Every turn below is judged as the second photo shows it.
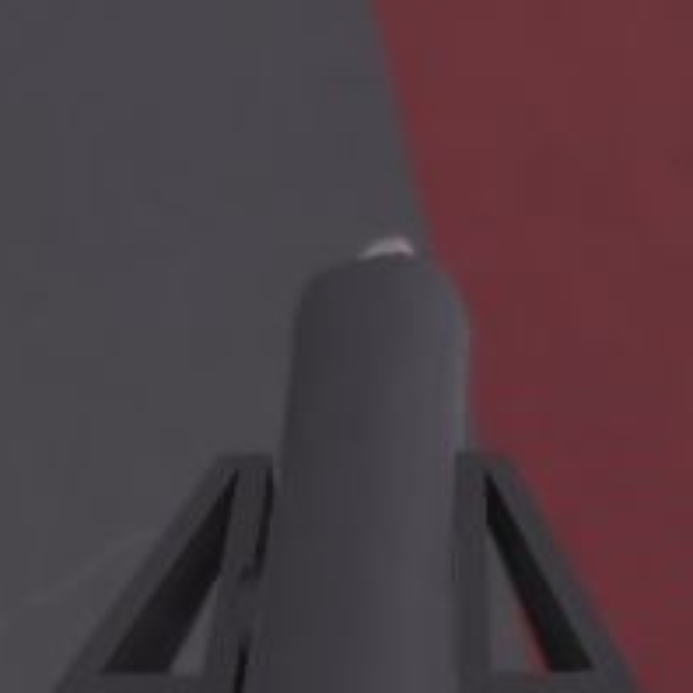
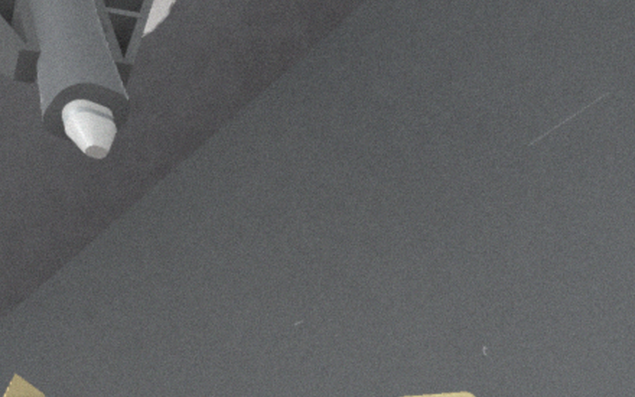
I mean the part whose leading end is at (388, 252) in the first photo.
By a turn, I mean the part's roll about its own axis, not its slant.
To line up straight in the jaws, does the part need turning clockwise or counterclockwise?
counterclockwise
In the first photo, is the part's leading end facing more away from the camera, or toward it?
away
